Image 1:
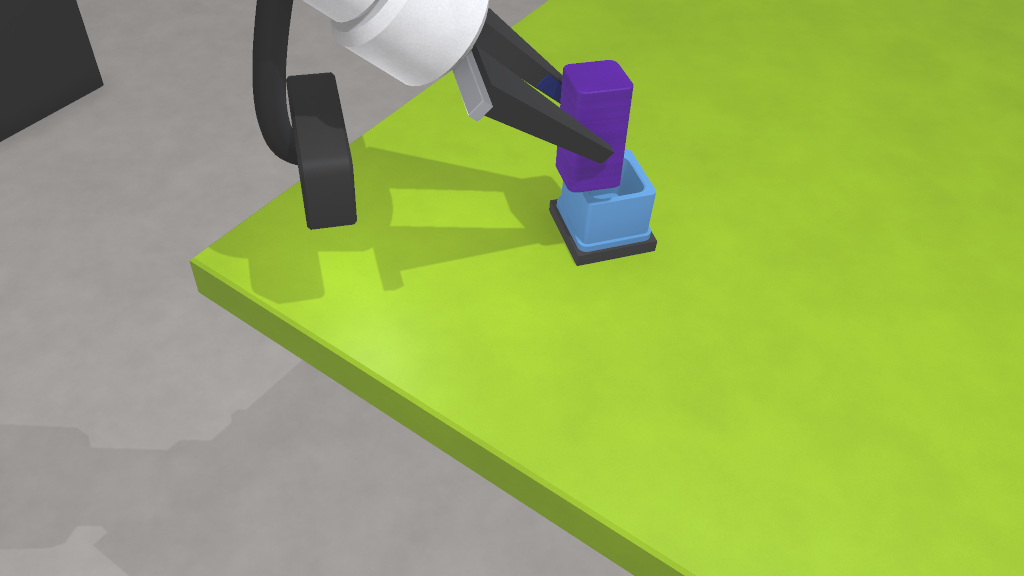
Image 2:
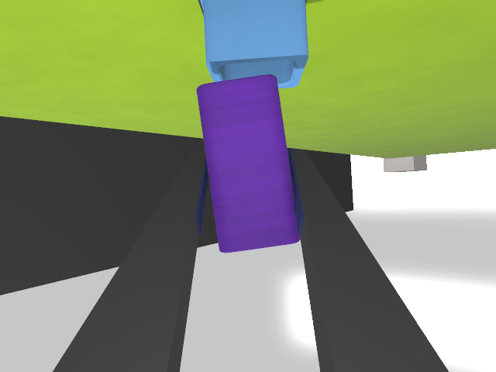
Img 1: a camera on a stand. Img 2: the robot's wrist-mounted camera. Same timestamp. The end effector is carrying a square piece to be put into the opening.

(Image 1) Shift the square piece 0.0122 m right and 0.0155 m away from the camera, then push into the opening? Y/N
No. Swing the square piece's back end 4.9° toward the camera, pivoting on its tip. Roll it 2.5° counterclockwise, as seen from its back end. Then make that move, and slide it straight in.
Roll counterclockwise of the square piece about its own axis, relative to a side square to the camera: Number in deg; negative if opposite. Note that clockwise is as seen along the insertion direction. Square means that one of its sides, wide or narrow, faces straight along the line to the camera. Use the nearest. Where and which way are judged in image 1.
22.3
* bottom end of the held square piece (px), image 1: (587, 174)
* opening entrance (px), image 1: (610, 176)
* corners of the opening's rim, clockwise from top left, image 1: (573, 162), (625, 154), (647, 189), (593, 199)
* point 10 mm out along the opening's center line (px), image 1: (612, 162)
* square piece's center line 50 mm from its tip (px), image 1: (596, 91)
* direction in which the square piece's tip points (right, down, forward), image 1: [-0.03, 0.74, 0.67]
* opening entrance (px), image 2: (257, 76)
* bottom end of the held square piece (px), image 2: (237, 90)
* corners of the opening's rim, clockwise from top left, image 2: (217, 65), (297, 59), (289, 85), (225, 89)
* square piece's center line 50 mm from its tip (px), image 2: (255, 217)
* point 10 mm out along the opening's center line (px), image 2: (258, 98)
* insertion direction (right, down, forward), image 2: [-0.05, -1.00, 0.01]
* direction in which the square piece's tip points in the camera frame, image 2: [-0.14, -0.99, 0.01]
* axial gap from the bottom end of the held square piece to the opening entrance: 0.0114 m
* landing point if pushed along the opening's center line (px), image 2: (235, 62)
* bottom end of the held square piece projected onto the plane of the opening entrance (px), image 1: (585, 191)
